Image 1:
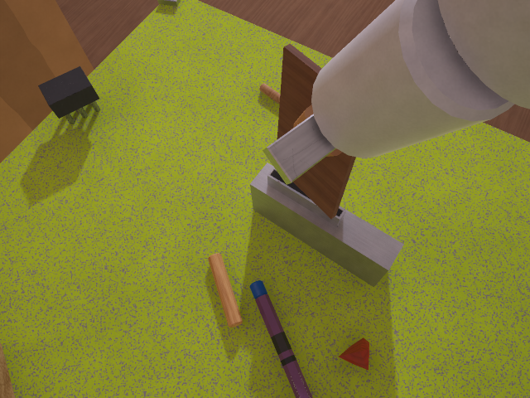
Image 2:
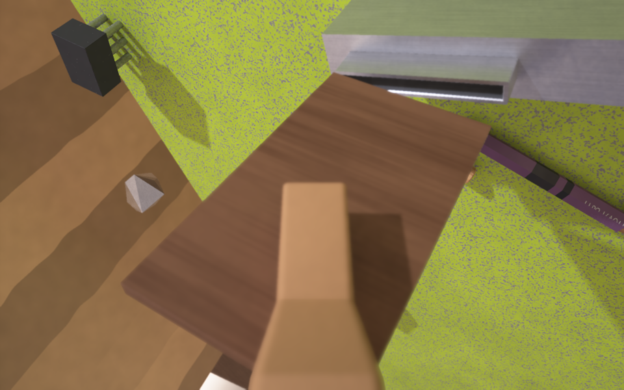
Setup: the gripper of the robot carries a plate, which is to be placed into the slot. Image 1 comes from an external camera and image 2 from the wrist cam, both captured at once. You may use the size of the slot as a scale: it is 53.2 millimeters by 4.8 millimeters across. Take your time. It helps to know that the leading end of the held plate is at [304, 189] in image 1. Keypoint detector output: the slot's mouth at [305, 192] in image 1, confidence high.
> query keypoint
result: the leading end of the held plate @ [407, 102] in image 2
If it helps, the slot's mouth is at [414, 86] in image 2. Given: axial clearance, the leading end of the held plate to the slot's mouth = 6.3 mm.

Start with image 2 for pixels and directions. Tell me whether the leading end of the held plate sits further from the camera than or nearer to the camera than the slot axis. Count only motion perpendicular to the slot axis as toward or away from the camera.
further

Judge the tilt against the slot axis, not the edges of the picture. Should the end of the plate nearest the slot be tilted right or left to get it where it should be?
left

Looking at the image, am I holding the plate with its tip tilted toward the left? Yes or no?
No

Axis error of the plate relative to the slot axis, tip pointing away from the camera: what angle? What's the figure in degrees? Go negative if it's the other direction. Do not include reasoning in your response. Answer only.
5

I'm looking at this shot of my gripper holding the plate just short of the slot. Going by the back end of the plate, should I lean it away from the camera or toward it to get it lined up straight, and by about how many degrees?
Away from the camera, 5°

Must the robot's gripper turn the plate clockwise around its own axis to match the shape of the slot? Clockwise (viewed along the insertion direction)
no

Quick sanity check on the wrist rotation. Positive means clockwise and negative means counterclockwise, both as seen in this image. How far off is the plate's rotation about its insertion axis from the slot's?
15°
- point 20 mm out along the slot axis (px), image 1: [307, 177]
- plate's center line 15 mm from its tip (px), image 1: [307, 176]
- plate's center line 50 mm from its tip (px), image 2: [333, 203]
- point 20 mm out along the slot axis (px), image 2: [392, 125]
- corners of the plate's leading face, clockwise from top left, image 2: [334, 71], [491, 125], [487, 136], [333, 82]
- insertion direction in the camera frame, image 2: [0.45, -0.70, 0.55]
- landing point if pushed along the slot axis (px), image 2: [413, 90]
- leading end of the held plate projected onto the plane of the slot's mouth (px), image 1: [303, 193]

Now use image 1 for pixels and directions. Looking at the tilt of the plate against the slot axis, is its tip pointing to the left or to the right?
left

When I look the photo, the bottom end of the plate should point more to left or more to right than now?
right

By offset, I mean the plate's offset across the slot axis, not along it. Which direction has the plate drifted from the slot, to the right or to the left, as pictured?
It has drifted to the left.

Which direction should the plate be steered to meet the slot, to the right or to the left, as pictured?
It should be steered to the right.
